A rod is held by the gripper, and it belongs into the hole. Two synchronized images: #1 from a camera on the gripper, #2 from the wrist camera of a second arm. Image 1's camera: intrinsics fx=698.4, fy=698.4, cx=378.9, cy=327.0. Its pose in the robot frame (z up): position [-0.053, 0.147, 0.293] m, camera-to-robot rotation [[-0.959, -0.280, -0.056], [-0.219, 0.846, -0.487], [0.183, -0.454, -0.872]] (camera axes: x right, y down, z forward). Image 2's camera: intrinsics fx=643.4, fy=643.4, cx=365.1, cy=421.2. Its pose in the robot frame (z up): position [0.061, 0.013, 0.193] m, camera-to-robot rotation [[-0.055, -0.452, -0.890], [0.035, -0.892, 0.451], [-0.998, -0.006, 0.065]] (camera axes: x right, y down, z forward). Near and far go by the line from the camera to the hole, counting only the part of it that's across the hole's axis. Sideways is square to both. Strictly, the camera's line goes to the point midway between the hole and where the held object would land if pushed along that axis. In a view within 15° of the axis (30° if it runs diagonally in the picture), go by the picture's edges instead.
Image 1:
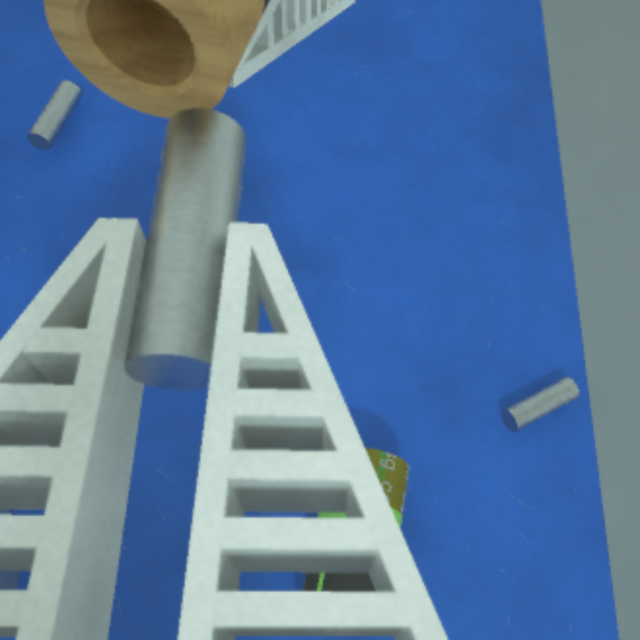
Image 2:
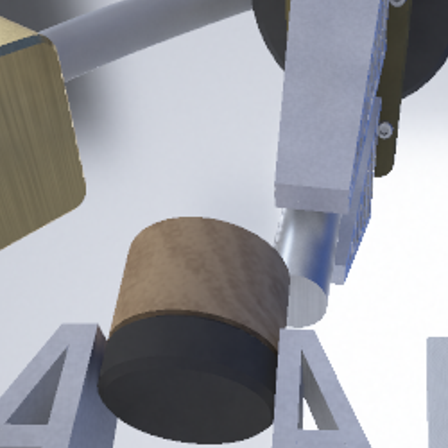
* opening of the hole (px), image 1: (138, 45)
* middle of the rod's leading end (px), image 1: (206, 136)
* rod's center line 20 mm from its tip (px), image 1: (190, 252)
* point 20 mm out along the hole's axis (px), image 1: (72, 153)
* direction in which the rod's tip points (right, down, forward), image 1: [0.00, -0.89, 0.45]
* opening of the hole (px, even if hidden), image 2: (210, 274)
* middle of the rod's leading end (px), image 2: (293, 302)
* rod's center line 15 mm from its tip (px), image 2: (304, 249)
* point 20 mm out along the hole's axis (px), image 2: (225, 182)
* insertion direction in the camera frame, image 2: [-0.01, 0.89, -0.45]
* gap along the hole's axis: 0.0016 m
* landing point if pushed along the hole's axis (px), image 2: (293, 310)
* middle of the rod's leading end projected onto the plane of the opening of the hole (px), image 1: (210, 129)
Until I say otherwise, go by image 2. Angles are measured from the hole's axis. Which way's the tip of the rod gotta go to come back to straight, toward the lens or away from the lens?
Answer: Away
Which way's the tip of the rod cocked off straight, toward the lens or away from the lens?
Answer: Toward
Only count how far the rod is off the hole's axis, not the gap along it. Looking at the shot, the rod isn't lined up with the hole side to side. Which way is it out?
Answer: Right
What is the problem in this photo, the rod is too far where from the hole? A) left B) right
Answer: B
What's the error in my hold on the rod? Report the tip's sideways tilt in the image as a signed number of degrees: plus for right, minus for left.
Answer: -5°
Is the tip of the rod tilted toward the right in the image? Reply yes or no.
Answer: no
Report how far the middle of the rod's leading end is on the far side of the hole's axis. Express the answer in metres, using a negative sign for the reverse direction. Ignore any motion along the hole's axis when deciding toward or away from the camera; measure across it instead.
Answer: 0.0060
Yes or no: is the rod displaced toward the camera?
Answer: No
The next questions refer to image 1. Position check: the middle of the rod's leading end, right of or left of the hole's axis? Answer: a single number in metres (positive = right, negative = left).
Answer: 0.0133
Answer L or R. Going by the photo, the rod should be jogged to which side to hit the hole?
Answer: L
